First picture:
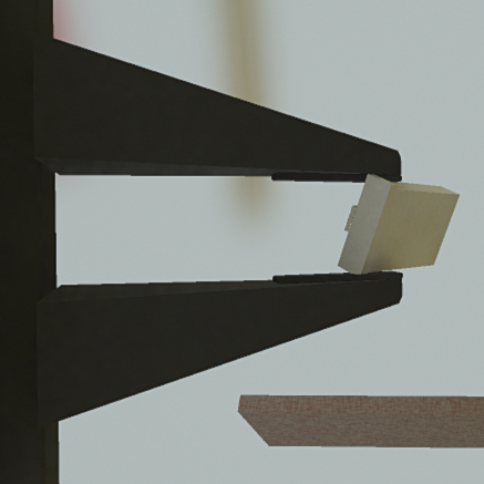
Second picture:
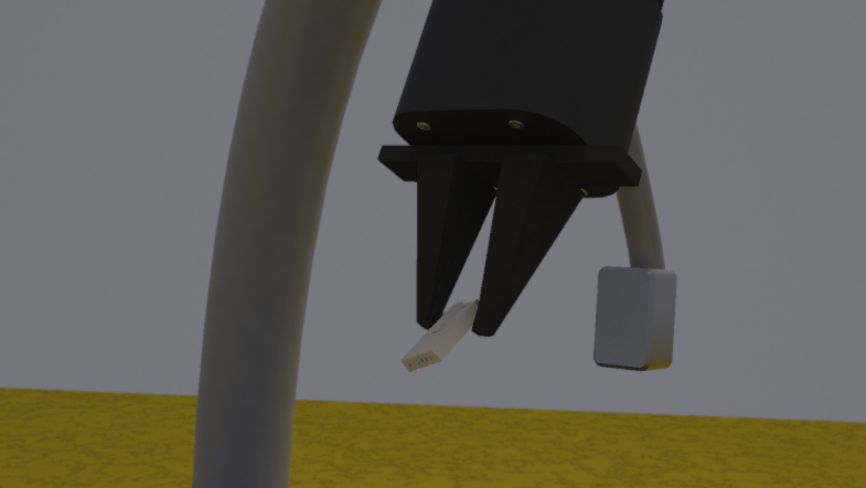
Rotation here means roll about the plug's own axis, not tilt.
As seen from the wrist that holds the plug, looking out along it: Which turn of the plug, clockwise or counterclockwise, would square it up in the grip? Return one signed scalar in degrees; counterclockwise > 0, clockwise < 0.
23

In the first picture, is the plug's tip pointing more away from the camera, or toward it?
Away
